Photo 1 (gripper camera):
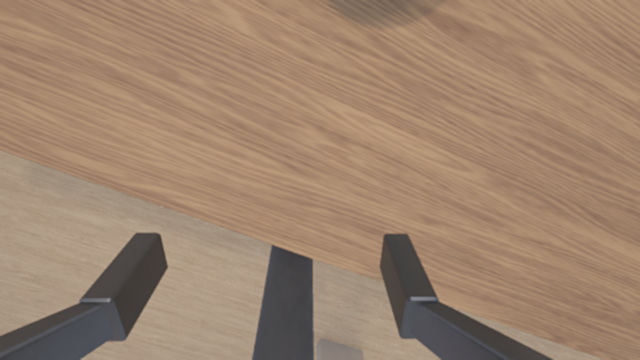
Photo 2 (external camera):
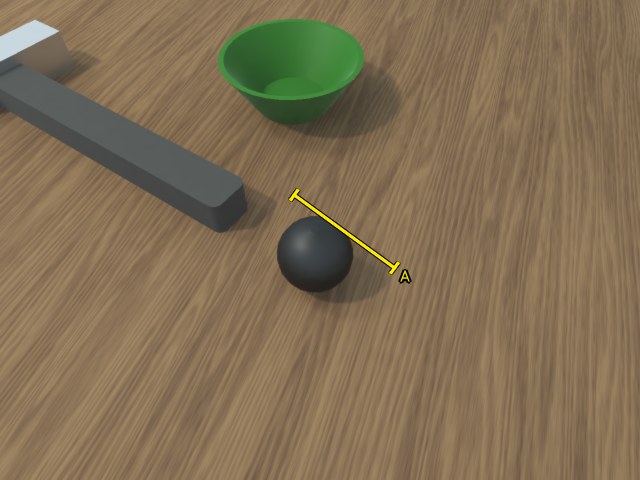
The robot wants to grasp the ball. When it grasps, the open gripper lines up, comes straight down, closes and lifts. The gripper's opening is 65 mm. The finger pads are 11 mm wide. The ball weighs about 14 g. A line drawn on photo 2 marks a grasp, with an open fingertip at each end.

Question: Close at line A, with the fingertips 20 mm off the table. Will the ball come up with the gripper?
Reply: No.
